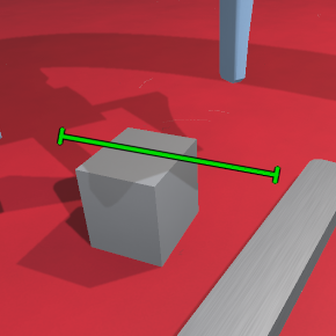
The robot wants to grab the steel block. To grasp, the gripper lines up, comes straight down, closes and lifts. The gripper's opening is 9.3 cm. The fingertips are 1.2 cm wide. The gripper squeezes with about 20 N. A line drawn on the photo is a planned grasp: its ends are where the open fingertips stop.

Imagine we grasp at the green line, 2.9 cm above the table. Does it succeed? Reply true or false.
true
